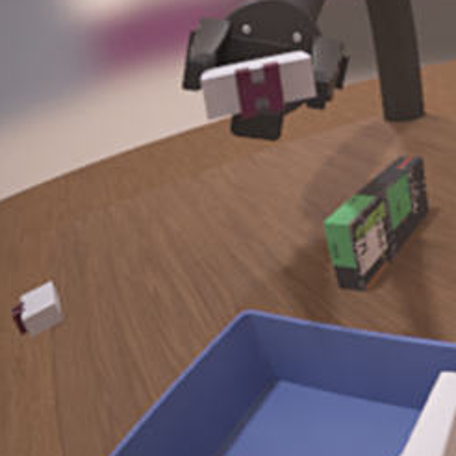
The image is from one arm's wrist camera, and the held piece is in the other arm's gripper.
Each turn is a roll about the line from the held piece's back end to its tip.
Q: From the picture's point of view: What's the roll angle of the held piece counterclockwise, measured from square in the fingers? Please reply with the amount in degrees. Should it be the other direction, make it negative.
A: 19.3

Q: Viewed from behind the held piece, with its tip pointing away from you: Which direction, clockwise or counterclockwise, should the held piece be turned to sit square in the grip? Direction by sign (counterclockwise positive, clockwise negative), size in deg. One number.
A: 19.3

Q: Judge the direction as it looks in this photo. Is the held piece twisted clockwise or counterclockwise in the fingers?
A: Counterclockwise

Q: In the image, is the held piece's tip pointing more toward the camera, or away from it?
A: Toward
